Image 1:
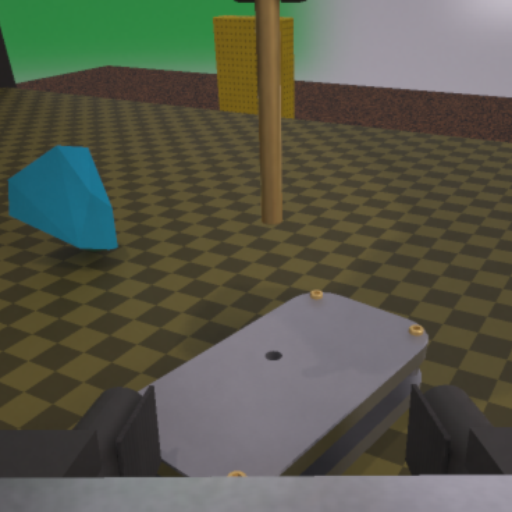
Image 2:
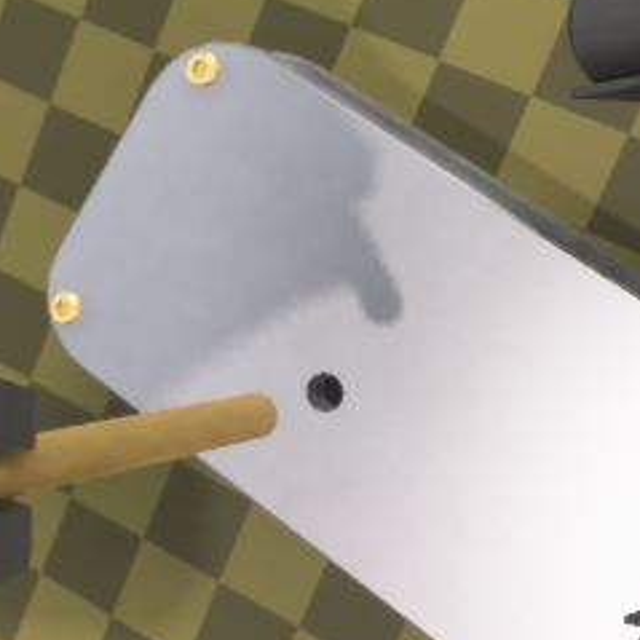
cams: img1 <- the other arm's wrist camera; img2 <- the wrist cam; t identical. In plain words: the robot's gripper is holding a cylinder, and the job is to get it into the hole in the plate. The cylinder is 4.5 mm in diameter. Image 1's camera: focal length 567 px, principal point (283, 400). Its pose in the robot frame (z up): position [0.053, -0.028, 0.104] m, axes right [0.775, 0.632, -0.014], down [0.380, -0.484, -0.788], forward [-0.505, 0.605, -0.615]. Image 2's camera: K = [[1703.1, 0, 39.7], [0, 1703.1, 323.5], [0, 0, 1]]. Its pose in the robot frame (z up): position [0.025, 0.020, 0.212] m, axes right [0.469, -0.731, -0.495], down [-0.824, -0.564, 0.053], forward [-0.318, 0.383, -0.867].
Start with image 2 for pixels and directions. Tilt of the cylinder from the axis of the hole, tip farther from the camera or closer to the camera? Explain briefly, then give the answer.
If it were straight, the cylinder would be seen about 23° from end-on
It's seen about 29° from end-on
Its back end leans 29 - 23 = 6° farther from the camera, so its tip points closer to the camera
Answer: Closer
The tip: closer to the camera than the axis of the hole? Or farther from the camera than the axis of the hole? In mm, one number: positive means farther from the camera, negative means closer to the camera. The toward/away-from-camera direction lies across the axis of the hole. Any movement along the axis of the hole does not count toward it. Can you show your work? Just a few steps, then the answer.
Image 2: tip at (258, 414), hole at (324, 392)
Image 1: tip at (272, 222), hole at (273, 355)
Let g be the gap along the axis, d the offset away from image 2's camera, and s the offset downward in image 2
s ≈ 0.6 mm
In image 2 it looks 6.6 mm out along the axis: 0.36 g + 0.93 d = 6.6
In image 1 it looks 28.6 mm out along the axis: 0.83 g + 0.54 d - 0.08 s = 28.6
Solving: g = 40.0 mm, d = -8.4 mm
Answer: -8.4
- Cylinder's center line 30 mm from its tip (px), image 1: (268, 60)
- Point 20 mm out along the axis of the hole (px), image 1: (271, 288)
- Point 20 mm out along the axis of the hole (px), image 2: (260, 408)
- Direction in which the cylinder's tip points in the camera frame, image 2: [0.58, -0.06, 0.81]
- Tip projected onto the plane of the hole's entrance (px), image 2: (388, 381)
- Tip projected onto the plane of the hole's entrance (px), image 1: (276, 372)
